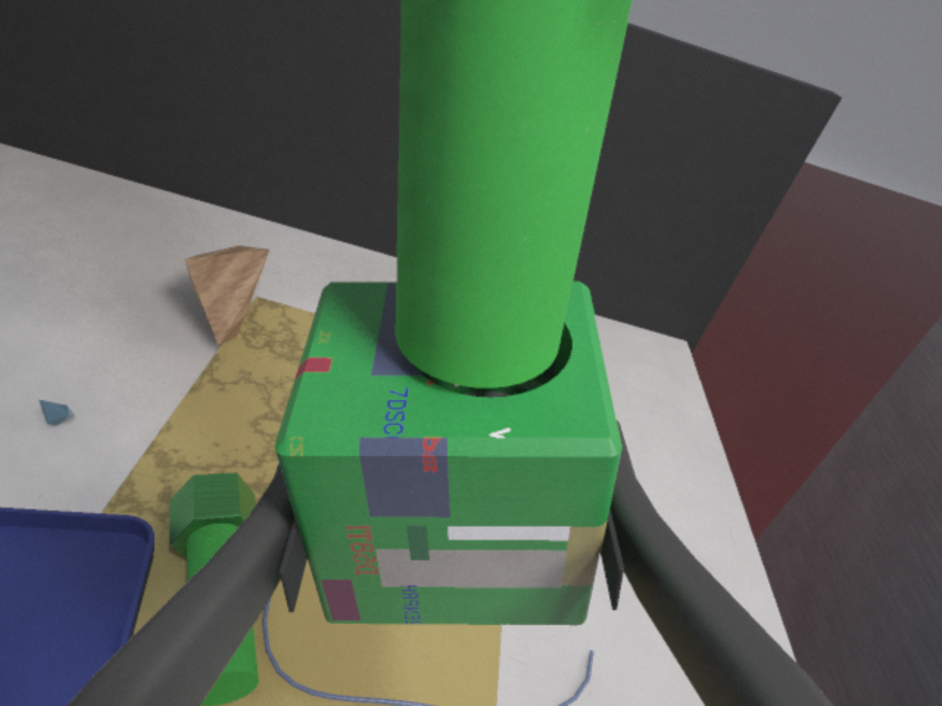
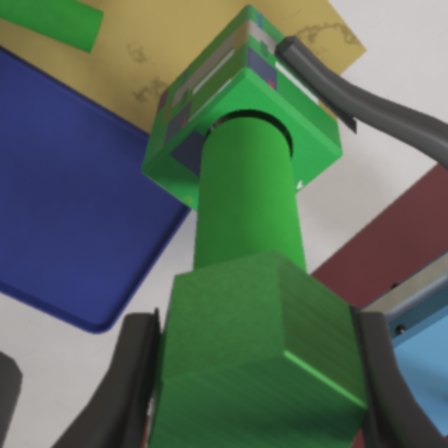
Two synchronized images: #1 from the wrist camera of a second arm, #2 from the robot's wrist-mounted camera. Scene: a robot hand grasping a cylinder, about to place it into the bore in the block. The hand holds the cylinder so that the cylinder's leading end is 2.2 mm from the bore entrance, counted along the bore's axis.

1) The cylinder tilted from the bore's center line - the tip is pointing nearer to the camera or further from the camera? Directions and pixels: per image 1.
Nearer
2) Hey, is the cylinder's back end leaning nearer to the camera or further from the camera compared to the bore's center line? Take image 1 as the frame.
Further
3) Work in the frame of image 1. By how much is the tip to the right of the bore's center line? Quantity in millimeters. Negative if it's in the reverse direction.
-2.1
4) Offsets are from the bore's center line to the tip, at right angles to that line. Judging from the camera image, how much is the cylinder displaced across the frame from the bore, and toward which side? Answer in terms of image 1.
2.1 mm toward the left
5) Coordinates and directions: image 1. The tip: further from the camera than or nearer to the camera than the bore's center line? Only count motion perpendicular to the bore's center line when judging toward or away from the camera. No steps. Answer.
Nearer
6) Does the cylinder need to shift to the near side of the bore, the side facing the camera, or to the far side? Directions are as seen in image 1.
far
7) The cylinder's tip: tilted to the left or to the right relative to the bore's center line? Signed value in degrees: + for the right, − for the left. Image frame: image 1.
-5
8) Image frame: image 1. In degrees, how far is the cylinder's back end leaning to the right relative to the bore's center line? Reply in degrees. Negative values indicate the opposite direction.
5
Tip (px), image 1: (477, 332)
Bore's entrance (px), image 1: (489, 339)
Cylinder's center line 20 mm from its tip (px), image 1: (489, 230)
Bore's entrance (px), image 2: (248, 148)
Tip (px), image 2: (245, 157)
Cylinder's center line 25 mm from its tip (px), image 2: (247, 198)
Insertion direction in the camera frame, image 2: [0.00, -0.65, 0.76]
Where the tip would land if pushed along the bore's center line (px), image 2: (246, 154)
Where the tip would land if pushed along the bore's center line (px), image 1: (477, 342)
